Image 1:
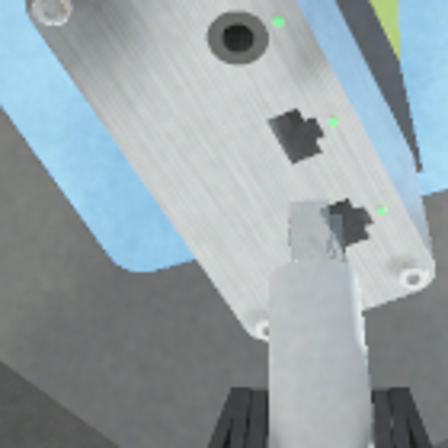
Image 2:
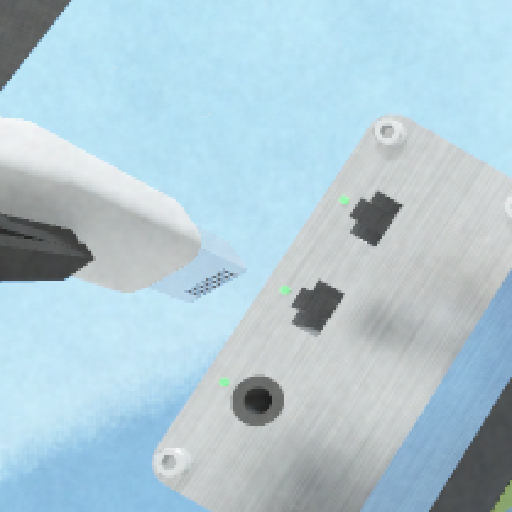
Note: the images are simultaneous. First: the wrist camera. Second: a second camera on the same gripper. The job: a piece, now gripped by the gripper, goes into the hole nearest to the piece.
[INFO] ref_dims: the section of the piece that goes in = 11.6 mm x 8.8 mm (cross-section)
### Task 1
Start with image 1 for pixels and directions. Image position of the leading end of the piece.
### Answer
[309, 224]

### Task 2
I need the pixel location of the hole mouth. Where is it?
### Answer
[294, 136]

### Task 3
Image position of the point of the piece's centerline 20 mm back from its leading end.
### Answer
[314, 320]

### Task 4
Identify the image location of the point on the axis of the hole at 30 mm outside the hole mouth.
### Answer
[294, 237]

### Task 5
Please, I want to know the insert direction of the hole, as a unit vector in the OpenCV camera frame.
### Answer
[-0.02, -0.46, 0.89]

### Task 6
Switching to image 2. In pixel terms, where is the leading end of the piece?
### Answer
[210, 272]

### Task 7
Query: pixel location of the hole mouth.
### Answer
[318, 308]

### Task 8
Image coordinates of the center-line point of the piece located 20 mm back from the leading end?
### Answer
[120, 233]

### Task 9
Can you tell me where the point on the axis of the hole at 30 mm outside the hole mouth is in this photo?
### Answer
[217, 278]

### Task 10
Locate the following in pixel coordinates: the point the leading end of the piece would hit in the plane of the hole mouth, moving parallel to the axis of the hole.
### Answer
[306, 302]

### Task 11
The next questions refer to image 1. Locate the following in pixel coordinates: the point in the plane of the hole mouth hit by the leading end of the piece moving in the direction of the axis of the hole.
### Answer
[307, 131]

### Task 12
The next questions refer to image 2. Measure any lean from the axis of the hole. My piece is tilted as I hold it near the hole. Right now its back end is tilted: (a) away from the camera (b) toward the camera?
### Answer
b

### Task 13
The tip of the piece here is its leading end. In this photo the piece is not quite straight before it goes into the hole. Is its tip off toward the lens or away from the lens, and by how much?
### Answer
Away from the lens, 2°

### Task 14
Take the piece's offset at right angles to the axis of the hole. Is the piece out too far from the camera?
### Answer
Yes

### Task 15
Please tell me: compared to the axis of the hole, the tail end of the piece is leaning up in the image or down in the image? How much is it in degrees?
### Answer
5 degrees up

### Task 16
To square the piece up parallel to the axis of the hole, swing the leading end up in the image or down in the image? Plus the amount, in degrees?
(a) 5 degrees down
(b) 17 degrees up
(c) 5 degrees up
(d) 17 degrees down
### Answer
c

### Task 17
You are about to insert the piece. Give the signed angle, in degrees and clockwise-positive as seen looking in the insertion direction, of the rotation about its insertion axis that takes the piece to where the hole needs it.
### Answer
-25°

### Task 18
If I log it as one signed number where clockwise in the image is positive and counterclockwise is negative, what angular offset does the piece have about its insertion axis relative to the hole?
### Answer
25°

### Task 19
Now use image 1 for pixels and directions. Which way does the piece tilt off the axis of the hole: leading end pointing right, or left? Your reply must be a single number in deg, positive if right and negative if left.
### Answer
-1

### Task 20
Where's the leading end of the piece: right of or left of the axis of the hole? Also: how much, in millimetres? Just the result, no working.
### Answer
2.6 mm right

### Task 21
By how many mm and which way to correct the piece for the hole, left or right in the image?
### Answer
2.6 mm left
